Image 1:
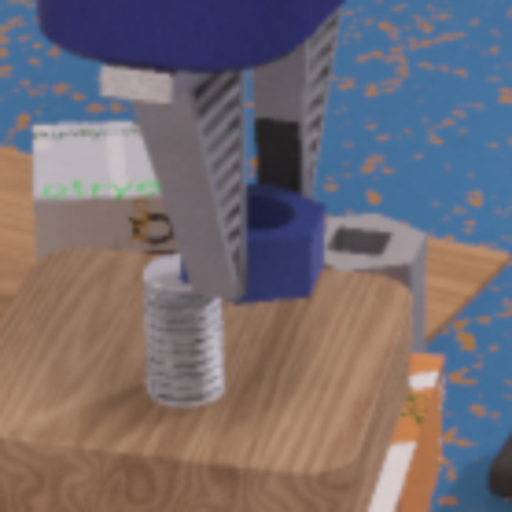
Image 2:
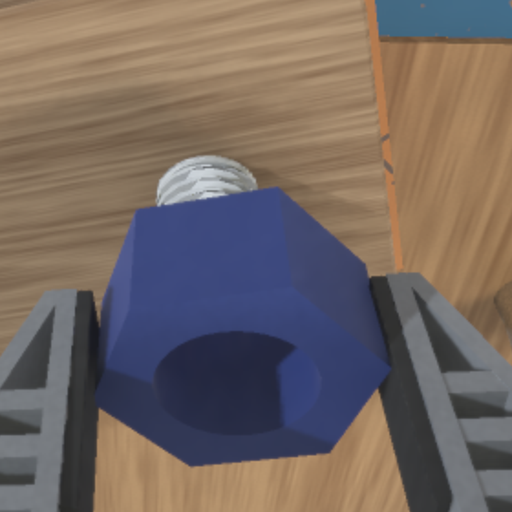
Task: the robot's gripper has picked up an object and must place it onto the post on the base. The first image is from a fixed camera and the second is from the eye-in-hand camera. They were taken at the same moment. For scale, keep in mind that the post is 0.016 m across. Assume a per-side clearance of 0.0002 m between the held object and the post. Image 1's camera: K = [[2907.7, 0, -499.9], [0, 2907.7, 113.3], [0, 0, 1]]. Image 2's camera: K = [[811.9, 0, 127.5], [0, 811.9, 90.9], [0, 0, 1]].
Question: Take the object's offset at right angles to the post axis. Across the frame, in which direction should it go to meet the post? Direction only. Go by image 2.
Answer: left
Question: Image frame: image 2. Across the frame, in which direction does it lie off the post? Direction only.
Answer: right
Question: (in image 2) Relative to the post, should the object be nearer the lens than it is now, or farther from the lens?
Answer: Farther
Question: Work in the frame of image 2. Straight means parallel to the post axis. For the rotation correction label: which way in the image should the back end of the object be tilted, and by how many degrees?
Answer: Right, 2°
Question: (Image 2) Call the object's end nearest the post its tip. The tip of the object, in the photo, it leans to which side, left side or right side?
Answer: right
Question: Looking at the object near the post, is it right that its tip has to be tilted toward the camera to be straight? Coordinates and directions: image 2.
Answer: Yes
